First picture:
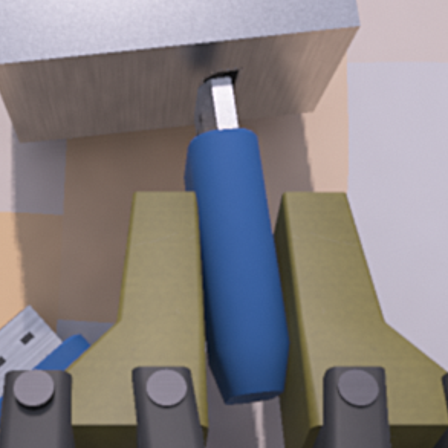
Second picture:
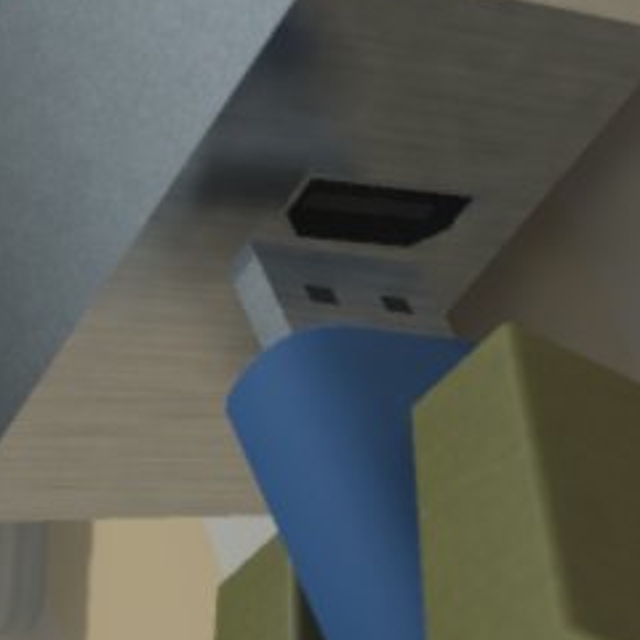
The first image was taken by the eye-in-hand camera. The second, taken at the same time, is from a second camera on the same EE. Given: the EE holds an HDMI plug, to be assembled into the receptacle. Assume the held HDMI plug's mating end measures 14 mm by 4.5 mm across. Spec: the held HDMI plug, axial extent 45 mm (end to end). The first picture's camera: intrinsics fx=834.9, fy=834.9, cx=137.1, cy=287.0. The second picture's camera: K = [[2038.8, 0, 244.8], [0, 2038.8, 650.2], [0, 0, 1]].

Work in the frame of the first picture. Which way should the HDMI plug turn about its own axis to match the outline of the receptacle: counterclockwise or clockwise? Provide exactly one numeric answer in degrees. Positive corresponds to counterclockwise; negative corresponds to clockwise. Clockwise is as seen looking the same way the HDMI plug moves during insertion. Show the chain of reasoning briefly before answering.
Across its tip, its midline runs from (195, 101) to (225, 98)
Matched to the receptacle, that would run from (195, 101) to (225, 98)
So it's rolled about 0°
=> 0
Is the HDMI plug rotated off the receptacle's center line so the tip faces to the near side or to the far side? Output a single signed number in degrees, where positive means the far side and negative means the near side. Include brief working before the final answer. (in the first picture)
If it were straight, the HDMI plug would be seen about 68° from end-on
It's seen about 64° from end-on
Its rear end leans 68 - 64 = 4° to the near side, so its tip points to the far side
=> 4
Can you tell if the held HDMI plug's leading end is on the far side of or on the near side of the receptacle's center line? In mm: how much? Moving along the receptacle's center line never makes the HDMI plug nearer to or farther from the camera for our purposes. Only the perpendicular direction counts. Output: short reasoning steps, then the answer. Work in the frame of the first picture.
The first picture: tip at (210, 100), receptacle at (217, 91)
The second picture: tip at (316, 273), receptacle at (374, 215)
Let g be the gap along the axis, d the offset away from the first picture's camera, and s the offset to the right in the first picture
s ≈ -1.3 mm
In the first picture it looks 1.2 mm out along the axis: 0.92 g + 0.38 d = 1.2
In the second picture it looks -5.1 mm across the axis (right is positive): 0.7 d + 0.72 s = -5.1
Solving: g = 3.8 mm, d = -5.9 mm
=> near side, 5.9 mm
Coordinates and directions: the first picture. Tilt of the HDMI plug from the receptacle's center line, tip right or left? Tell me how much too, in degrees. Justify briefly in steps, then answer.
Tip at (210, 100)
30 mm back along its center line: (238, 293)
If it were straight, that would be at (236, 296)
The difference has a component of 1.6 px right
At about 7.06 px/mm, that's 1.6 / 7.06 = 0.2 mm
Its rear end leans asin(0.2 / 30) = 0° that way
=> 0 deg
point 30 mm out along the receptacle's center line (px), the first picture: (243, 276)
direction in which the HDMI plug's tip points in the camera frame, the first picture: [-0.11, -0.97, 0.24]
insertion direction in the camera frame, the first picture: [-0.11, -0.98, 0.17]
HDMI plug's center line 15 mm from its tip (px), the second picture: (404, 457)
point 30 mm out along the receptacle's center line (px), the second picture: (584, 583)
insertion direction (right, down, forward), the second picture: [-0.40, -0.82, 0.40]
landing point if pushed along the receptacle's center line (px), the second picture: (292, 231)
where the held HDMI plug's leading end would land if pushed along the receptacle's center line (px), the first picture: (207, 77)
